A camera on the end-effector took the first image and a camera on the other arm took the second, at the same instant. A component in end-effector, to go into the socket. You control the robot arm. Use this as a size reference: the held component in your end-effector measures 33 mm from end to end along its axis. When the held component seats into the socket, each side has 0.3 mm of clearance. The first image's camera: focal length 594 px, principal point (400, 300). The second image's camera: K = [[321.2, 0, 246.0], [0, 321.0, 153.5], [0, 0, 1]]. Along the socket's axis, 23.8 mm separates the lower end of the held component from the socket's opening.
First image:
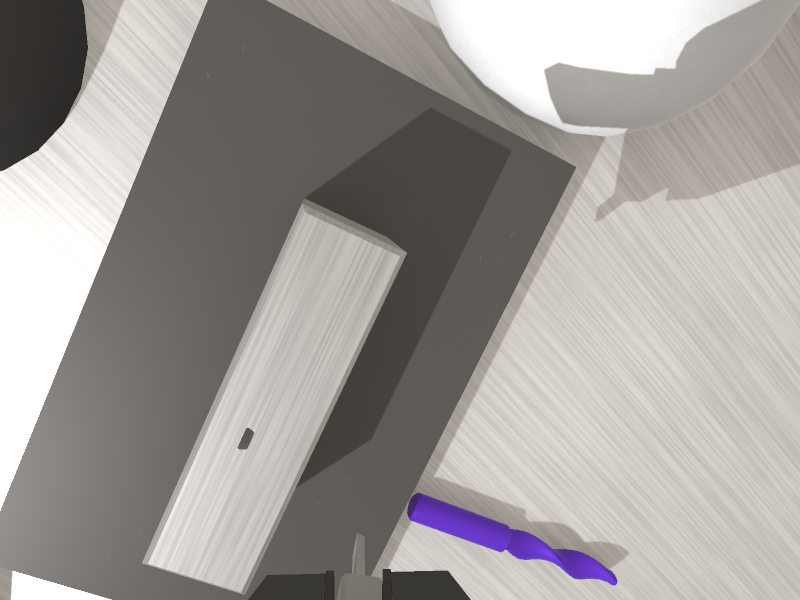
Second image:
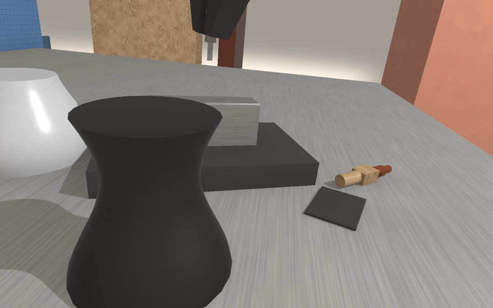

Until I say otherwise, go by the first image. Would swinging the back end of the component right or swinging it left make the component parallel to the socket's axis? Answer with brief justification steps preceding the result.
Tip at (358, 545)
10 mm back along its center line: (358, 587)
If it were straight, that would be at (364, 589)
The difference has a component of 6.0 px left
At about 7.37 px/mm, that's 6.0 / 7.37 = 0.8 mm
Its back end leans asin(0.8 / 10) = 5° that way, so its tip points right
So: Right
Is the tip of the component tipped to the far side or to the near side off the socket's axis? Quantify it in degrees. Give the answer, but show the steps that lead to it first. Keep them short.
If it were straight, the component would be seen about 34° from end-on
It's seen about 32° from end-on
Its back end leans 34 - 32 = 2° to the near side, so its tip points to the far side
So: Far side, 2°
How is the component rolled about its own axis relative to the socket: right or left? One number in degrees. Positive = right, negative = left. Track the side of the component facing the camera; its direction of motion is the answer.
-15
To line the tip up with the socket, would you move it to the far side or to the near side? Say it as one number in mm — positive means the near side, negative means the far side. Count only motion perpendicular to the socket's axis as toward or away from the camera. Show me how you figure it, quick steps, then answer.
The first image: tip at (358, 545), socket at (246, 439)
The second image: tip at (209, 60), socket at (214, 100)
Let g be the gap along the axis, d the offset away from the first image's camera, and s the offset to the right in the first image
s ≈ 19.2 mm
In the first image it looks 12.1 mm out along the axis: 0.42 g + 0.89 d - 0.18 s = 12.1
In the second image it looks 27.8 mm out along the axis: 0.97 g + 0.13 d + 0.2 s = 27.8
Solving: g = 23.9 mm, d = 6.2 mm
So: 6.2
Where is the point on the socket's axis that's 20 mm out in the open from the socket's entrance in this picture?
(232, 496)
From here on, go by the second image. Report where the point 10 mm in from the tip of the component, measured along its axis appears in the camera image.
(210, 45)
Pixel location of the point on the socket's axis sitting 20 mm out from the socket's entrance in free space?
(216, 70)
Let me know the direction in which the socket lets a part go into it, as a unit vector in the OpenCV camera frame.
[-0.08, 0.92, 0.38]
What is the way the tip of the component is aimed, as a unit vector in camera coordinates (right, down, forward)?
[-0.11, 0.88, 0.46]
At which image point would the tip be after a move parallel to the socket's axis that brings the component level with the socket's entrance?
(208, 93)
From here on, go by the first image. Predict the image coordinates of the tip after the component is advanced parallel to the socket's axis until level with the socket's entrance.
(349, 470)
